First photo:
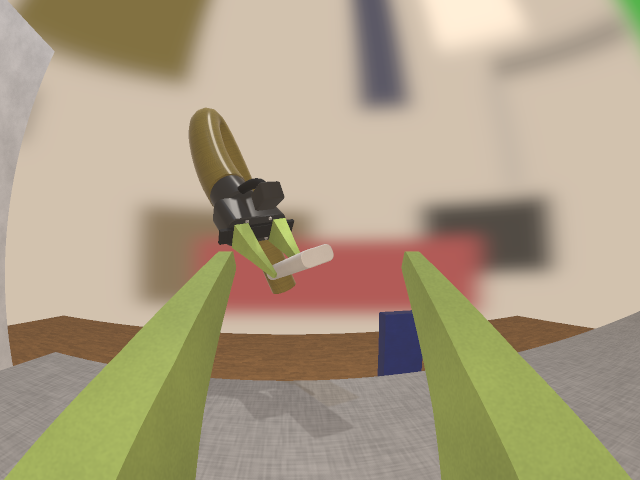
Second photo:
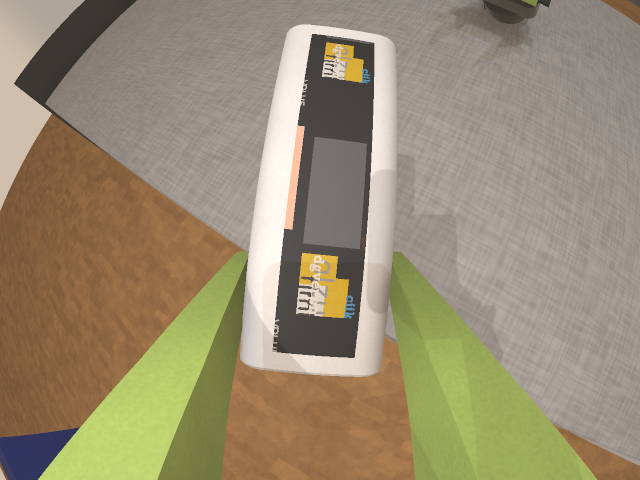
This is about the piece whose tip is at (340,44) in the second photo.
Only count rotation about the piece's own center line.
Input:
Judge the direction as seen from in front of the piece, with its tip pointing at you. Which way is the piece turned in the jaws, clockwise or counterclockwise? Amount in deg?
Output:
counterclockwise, 4°
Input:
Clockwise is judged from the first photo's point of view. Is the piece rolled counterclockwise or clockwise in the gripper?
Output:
counterclockwise
